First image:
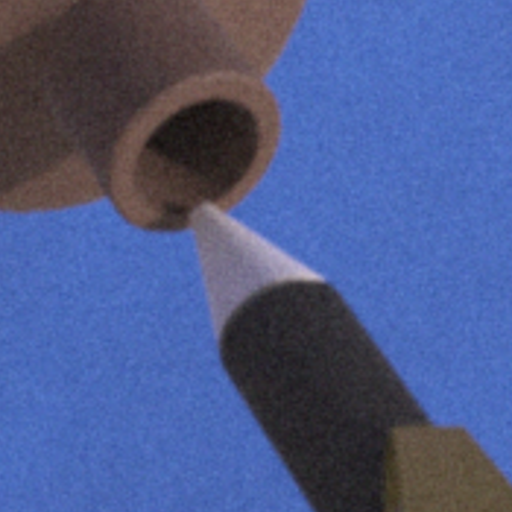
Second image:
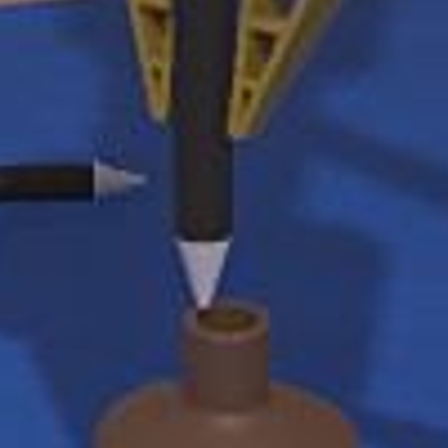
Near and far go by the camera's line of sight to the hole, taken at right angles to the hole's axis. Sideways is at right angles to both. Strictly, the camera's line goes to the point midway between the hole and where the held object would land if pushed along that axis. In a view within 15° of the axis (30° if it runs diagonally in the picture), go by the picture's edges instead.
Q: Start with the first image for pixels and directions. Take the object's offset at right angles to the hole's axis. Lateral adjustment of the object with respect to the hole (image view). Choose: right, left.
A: Right

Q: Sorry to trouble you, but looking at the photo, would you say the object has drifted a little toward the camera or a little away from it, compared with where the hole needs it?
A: away

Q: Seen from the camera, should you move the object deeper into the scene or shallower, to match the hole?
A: Shallower

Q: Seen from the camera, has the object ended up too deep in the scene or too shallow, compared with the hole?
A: Too deep
